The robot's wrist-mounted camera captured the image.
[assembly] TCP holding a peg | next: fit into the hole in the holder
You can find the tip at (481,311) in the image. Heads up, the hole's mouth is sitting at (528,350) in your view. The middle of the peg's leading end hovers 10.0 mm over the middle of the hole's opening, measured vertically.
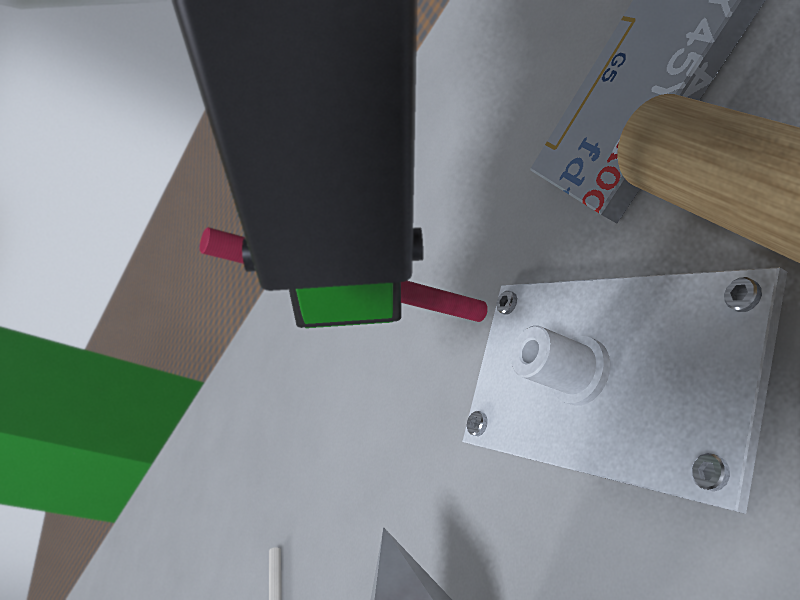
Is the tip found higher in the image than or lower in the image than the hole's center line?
Higher
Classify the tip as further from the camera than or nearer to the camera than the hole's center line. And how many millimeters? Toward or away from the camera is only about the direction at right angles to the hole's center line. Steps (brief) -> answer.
Tip at (481,311), hole at (528,350)
Gap along the axis ≈ 10.0 mm
Pushed straight in, it lands at (514,325)
Its miss has a component of 22.5 px further from the camera
Scale that way ≈ 2.93 px/mm
Offset = 22.5 / 2.93 = 7.7 mm
So: Further, 7.7 mm
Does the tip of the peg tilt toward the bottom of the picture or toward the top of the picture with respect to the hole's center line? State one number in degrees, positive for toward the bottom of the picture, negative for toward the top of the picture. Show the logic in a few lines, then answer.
Tip at (481,311)
50 mm back along its center line: (268,256)
If it were straight, that would be at (275,226)
The difference has a component of 30.1 px toward the bottom of the picture
At about 5.48 px/mm, that's 30.1 / 5.48 = 5.5 mm
Its back end leans asin(5.5 / 50) = 6° that way, so its tip points toward the top of the picture
So: -6
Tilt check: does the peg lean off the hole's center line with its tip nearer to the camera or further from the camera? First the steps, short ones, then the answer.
If it were straight, the peg would be seen about 54° from end-on
It's seen about 52° from end-on
Its back end leans 54 - 52 = 2° nearer to the camera, so its tip points further from the camera
So: Further
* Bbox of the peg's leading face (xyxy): [474, 301, 488, 322]
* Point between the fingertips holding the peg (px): (347,286)
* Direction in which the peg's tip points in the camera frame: [0.83, 0.20, 0.51]
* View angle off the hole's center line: 50 degrees
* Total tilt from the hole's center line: 7 degrees
